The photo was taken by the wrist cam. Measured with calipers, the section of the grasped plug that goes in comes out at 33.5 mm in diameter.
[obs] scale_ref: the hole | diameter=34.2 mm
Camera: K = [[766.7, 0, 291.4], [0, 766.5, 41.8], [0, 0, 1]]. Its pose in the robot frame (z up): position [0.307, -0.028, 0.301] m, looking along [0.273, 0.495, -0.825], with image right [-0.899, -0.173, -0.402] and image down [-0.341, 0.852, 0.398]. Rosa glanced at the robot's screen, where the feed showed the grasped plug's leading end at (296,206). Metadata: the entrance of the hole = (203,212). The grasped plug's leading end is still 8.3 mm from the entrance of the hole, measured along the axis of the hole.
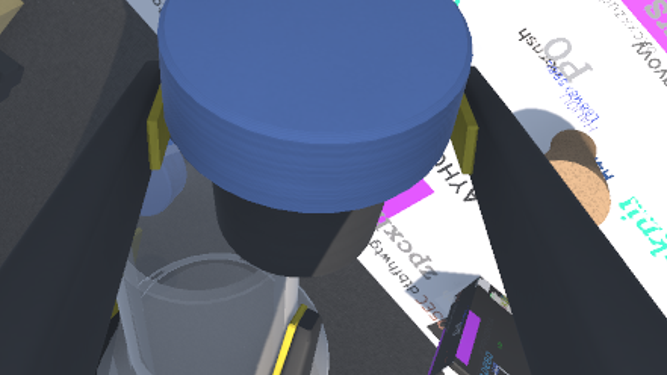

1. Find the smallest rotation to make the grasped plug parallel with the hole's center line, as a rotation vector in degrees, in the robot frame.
[-1, 0, 2]
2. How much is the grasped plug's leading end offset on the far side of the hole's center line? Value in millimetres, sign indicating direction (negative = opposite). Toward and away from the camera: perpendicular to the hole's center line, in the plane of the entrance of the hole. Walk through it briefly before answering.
Leading end at (296,206), hole at (203,212)
Gap along the axis ≈ 8.3 mm
Pushed straight in, it lands at (295,232)
Its miss has a component of 22.2 px to the near side
Scale that way ≈ 4.24 px/mm
Offset = 22.2 / 4.24 = 5.2 mm
Final answer: -5.2
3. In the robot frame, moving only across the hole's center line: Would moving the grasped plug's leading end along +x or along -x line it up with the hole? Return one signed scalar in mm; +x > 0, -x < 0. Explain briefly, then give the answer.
Move right ≈ -18.0 mm, along [-0.88, -0.16, -0.46]
Move to the far side ≈ 5.2 mm, along [0.48, -0.18, -0.86]
x: -18.0 × -0.88 + 5.2 × 0.48 = 18.3 mm
Final answer: 18.3
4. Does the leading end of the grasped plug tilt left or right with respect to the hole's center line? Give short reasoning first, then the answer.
Leading end at (296,206)
30 mm back along its center line: (308,92)
If it were straight, that would be at (302,92)
The difference has a component of 6.0 px right
At about 6.16 px/mm, that's 6.0 / 6.16 = 1.0 mm
Its tail end leans asin(1.0 / 30) = 2° that way, so its leading end points left
Final answer: Left
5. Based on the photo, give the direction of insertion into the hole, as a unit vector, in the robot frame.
[-0.05, 0.97, -0.23]
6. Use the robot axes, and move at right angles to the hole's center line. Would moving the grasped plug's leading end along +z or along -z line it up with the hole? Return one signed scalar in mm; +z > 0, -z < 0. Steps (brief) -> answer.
Move right ≈ -18.0 mm, along [-0.88, -0.16, -0.46]
Move to the far side ≈ 5.2 mm, along [0.48, -0.18, -0.86]
z: -18.0 × -0.46 + 5.2 × -0.86 = 3.8 mm
Final answer: 3.8
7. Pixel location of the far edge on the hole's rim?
(205,147)
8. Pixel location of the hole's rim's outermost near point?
(200,290)
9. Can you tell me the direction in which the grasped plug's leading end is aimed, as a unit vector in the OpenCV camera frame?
[-0.06, 0.75, 0.66]
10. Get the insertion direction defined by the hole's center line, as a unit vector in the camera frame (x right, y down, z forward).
[-0.03, 0.75, 0.66]
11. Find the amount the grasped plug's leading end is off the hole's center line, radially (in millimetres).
18.8
